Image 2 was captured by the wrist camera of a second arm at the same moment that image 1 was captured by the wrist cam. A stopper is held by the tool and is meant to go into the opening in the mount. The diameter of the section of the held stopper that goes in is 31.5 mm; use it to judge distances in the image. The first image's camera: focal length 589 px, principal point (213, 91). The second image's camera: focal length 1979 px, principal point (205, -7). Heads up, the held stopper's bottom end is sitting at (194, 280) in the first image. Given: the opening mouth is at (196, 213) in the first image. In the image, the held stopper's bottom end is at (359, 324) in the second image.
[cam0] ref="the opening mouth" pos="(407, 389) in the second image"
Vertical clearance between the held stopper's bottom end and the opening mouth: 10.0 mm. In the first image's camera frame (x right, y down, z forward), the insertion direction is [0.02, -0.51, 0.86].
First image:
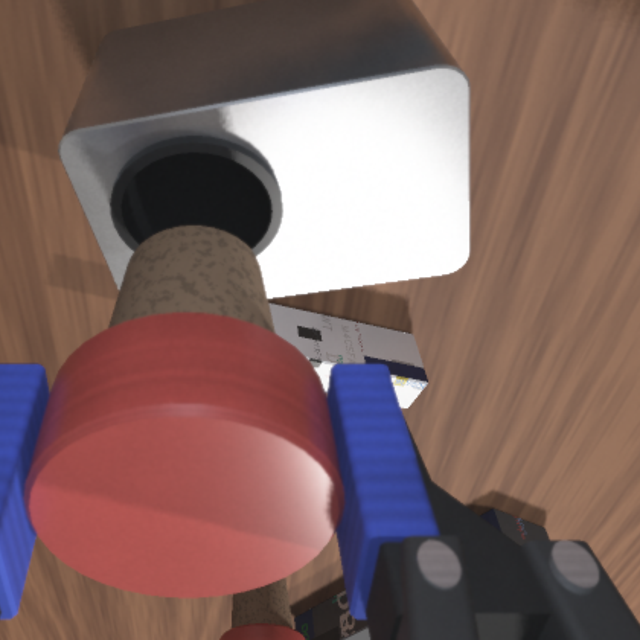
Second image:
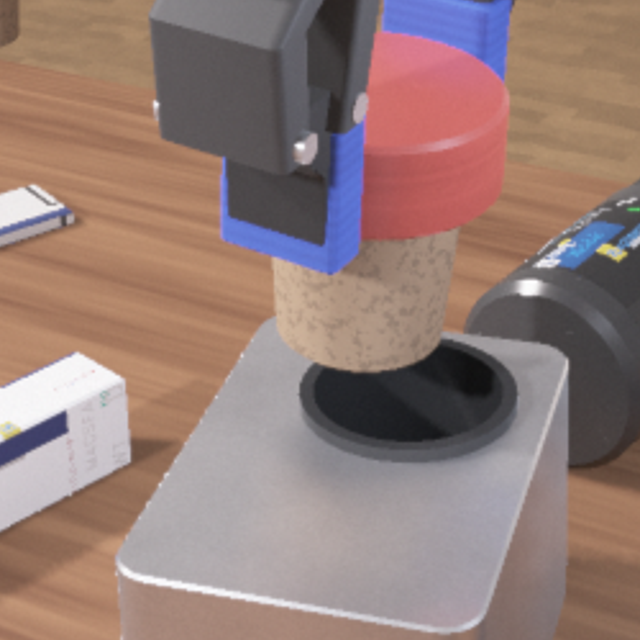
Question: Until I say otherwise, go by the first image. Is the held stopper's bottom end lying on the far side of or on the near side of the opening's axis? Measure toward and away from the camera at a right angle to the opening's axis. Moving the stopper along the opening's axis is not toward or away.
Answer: Far side

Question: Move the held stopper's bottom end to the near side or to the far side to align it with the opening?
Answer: Near side

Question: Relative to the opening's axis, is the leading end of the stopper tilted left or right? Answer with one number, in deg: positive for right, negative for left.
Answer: -0.7

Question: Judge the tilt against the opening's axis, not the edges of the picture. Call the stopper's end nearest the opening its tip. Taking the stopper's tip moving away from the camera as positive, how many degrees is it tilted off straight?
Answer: 5.1°

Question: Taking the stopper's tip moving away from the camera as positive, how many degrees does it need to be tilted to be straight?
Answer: -5.1°
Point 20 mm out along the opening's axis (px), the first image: (192, 288)
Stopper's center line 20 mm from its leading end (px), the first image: (190, 363)
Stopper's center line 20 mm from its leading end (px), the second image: (364, 220)
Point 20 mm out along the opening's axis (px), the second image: (405, 283)
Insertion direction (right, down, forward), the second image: [0.05, 0.94, 0.34]
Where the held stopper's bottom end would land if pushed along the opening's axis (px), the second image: (360, 376)
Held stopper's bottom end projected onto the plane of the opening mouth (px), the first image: (196, 244)
